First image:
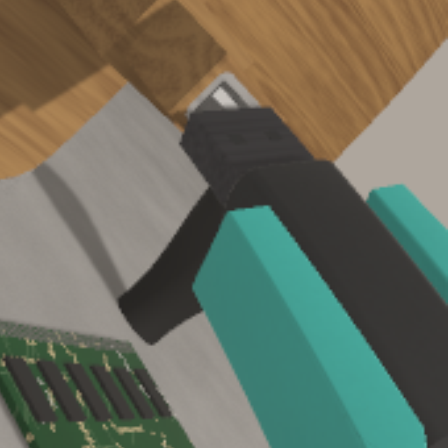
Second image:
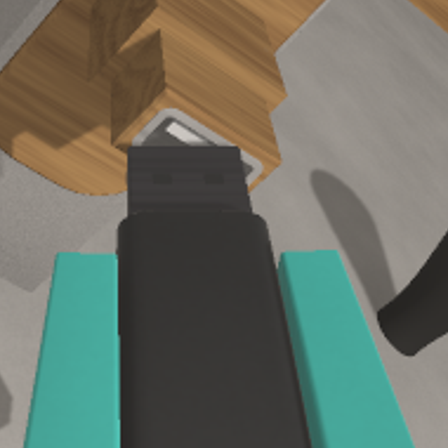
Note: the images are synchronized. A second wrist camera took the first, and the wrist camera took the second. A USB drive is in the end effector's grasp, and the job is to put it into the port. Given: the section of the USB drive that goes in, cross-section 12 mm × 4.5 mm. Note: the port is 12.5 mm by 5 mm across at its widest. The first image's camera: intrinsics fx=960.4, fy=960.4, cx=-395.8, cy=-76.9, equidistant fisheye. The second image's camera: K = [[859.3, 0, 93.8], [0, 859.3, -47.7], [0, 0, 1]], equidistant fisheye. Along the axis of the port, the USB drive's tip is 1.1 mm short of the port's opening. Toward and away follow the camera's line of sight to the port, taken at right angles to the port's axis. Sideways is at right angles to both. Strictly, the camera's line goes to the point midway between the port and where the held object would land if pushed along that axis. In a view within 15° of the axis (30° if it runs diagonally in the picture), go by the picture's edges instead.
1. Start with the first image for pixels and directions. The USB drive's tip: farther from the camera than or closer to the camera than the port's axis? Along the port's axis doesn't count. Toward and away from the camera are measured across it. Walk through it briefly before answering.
The first image: tip at (225, 124), port at (231, 119)
The second image: tip at (182, 161), port at (198, 156)
Let g be the gap along the axis, d the offset away from the first image's camera, and s the offset downward in the first image
s ≈ 1.0 mm
In the first image it looks -0.1 mm out along the axis: 0.77 g + 0.64 d = -0.1
In the second image it looks -1.8 mm across the axis (right is positive): 0.64 d - 0.77 s = -1.8
Solving: g = 1.2 mm, d = -1.6 mm
So: closer
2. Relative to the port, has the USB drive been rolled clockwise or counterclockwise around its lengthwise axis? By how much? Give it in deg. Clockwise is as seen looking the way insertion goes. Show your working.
Across its tip, its midline runs from (218, 140) to (231, 107)
Matched to the port, that would run from (211, 138) to (239, 110)
So it's rolled about 36° counterclockwise
So: counterclockwise, 36°
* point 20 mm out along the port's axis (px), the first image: (320, 232)
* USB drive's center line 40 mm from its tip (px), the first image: (416, 384)
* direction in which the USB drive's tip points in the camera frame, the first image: [0.02, -0.42, 0.91]
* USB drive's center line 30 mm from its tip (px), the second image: (206, 385)
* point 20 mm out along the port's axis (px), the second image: (216, 290)
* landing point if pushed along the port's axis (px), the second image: (182, 155)
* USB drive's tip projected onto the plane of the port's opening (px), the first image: (220, 118)
